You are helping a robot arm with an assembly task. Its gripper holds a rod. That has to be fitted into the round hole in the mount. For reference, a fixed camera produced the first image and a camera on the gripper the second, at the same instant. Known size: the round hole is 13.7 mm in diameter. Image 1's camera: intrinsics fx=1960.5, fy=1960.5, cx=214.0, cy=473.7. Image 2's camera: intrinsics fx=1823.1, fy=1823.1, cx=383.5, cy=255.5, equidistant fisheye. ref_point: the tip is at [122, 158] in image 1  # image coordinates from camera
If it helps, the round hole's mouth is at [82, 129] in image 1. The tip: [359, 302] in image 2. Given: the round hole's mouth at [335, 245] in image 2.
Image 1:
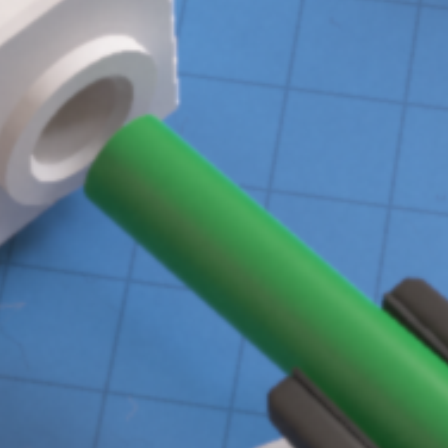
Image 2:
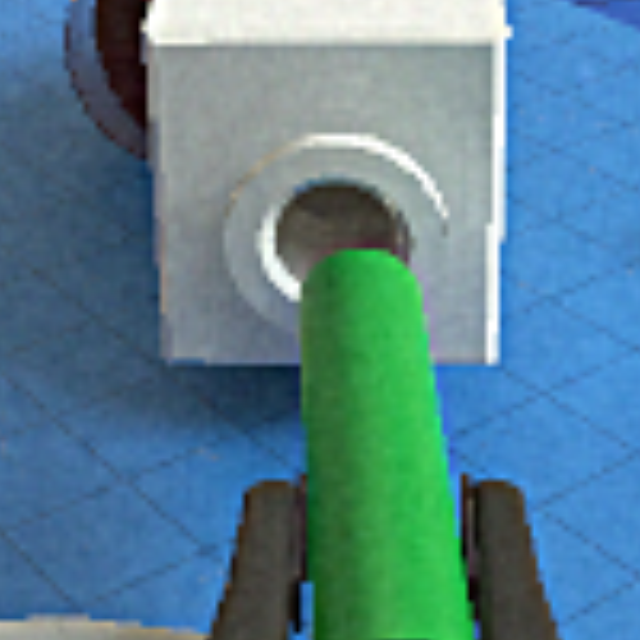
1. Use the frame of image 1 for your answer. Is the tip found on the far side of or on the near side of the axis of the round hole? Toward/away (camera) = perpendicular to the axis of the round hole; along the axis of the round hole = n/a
Far side
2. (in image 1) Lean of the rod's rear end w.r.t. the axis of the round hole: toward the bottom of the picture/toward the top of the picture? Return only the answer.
Up
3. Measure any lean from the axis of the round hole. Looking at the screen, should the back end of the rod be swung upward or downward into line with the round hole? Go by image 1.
downward
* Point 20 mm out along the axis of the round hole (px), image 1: [191, 236]
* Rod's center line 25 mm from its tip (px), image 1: [266, 284]
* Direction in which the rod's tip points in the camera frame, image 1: [-0.71, -0.65, 0.27]
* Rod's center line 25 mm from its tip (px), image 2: [372, 432]
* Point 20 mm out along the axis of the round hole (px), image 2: [331, 340]
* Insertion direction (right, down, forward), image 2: [0.00, -0.48, 0.88]
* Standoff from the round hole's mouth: 4 mm
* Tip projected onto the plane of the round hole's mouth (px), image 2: [360, 284]
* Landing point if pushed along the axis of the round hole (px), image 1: [101, 138]
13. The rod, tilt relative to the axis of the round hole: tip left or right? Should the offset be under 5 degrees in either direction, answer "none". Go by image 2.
none
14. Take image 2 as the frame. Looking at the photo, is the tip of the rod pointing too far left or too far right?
It's pointing too far left.
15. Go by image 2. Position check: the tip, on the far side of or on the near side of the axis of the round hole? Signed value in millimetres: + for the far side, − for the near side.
5
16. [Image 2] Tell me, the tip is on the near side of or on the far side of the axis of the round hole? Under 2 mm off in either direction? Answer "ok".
Far side
